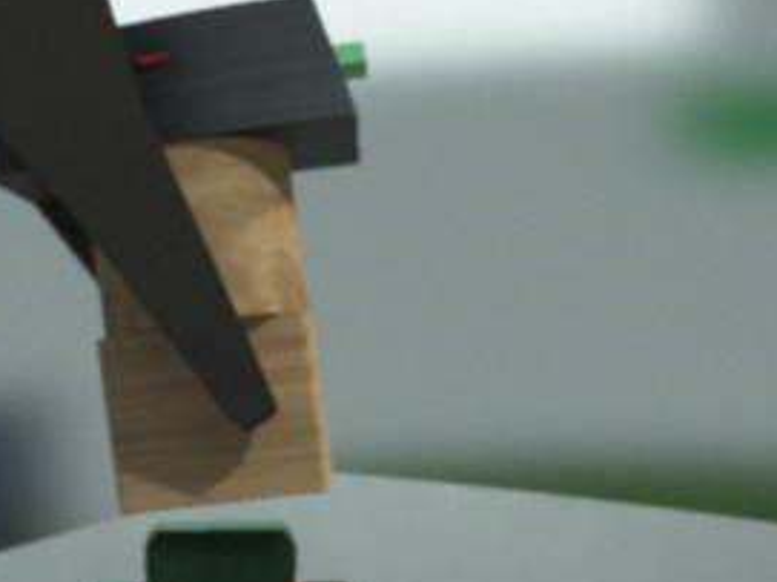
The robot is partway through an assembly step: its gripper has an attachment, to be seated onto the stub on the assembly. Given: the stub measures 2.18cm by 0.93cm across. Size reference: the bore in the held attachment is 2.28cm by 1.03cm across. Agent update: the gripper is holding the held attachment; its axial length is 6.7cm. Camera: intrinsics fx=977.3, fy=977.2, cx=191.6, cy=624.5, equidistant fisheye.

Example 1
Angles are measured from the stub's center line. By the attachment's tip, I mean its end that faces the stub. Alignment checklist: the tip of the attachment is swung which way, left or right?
right
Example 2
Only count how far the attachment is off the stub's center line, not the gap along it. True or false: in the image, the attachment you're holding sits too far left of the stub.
False
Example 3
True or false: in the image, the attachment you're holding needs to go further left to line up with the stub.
True
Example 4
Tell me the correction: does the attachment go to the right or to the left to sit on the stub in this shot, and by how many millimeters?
To the left, 1.6 millimeters
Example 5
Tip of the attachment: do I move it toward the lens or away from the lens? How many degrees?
Away from the lens, 7°
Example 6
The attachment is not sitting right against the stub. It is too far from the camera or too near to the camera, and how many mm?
Too near to the camera, by 4.5 mm.
